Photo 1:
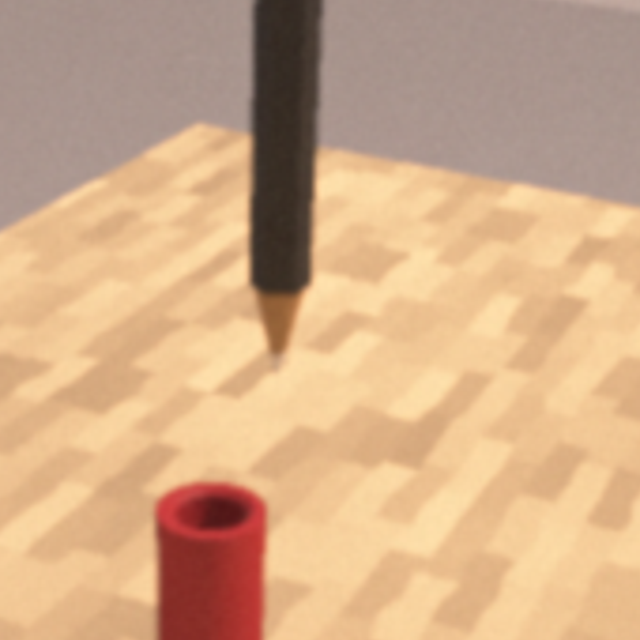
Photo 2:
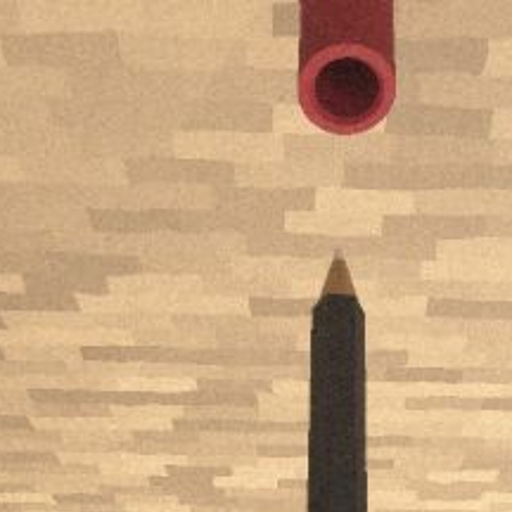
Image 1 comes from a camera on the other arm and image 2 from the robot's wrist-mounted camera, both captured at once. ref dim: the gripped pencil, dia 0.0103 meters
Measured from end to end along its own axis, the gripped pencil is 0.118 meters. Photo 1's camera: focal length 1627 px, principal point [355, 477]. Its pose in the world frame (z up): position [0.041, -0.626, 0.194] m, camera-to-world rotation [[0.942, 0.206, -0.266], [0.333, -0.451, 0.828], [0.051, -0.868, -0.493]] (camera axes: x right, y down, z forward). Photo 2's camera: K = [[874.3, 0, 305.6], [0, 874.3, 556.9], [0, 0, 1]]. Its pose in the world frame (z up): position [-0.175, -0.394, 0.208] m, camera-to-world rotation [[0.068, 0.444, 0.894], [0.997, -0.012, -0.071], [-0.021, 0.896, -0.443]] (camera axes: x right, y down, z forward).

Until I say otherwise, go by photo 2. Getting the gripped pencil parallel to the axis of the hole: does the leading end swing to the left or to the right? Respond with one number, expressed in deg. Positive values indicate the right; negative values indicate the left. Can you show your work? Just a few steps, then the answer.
Leading end at [338, 249]
50 mm back along its center line: [337, 462]
If it were straight, that would be at [337, 462]
The difference has a component of 0.0 px to the left
At about 5.74 px/mm, that's 0.0 / 5.74 = 0.0 mm
Its rear end leans asin(0.0 / 50) = 0° that way
Answer: 0
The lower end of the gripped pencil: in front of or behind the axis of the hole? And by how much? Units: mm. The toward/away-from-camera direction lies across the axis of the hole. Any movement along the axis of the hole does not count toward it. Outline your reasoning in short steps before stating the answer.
Photo 2: leading end at [338, 249], hole at [346, 91]
Photo 1: leading end at [277, 372], hole at [211, 508]
Let g be the gap along the axis, d the offset away from photo 2's camera, and s the offset to the right in photo 2
s ≈ -1.5 mm
In photo 2 it looks 27.8 mm out along the axis: 0.58 g + 0.81 d + 0.01 s = 27.8
In photo 1 it looks 22.6 mm out along the axis: 0.86 g - 0.22 d + 0.46 s = 22.6
Solving: g = 30.3 mm, d = 12.6 mm
Answer: behind, 12.6 mm
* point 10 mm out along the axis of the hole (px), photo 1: [211, 459]
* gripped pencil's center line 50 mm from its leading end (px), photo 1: [286, 74]
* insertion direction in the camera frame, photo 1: [-0.05, 0.87, 0.49]
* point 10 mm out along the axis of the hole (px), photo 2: [346, 125]
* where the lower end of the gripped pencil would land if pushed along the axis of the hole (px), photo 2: [339, 145]
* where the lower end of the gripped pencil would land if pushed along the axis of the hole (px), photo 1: [272, 529]
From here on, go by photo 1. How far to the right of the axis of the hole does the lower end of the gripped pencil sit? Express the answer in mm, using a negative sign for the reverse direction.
10.8
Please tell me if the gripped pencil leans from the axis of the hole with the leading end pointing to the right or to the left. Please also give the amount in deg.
0°
